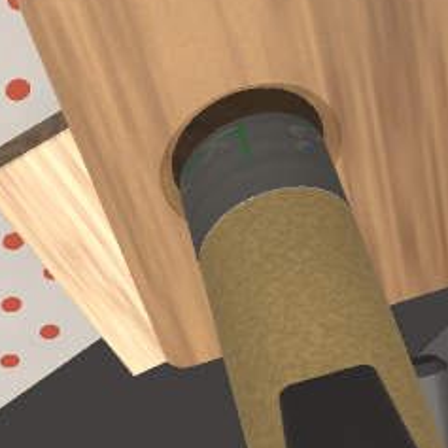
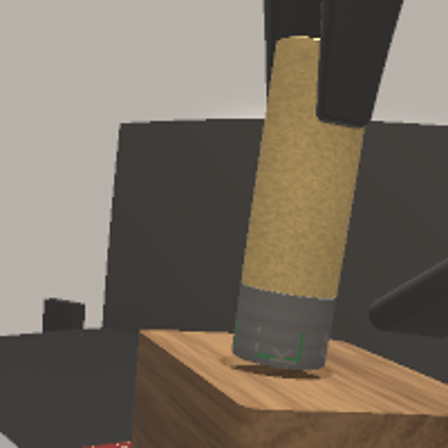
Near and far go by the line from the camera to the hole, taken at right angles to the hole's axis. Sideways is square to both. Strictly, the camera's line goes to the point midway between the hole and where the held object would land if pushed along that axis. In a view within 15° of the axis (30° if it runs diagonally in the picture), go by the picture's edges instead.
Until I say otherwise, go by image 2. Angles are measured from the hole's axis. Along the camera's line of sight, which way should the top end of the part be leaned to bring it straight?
Away from the camera

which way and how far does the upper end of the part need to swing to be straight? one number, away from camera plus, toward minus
+2°

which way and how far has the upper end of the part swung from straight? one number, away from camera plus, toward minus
-2°

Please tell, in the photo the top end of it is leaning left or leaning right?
right
